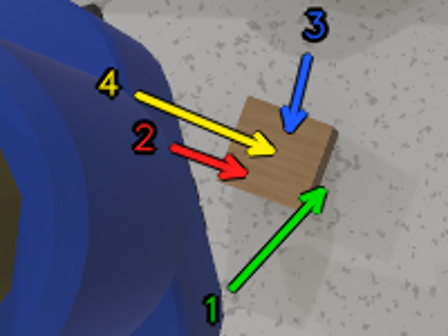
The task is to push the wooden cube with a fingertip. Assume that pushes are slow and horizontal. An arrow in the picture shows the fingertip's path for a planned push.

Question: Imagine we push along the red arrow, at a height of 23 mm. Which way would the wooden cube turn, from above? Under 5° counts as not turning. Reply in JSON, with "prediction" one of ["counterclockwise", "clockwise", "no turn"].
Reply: {"prediction": "counterclockwise"}
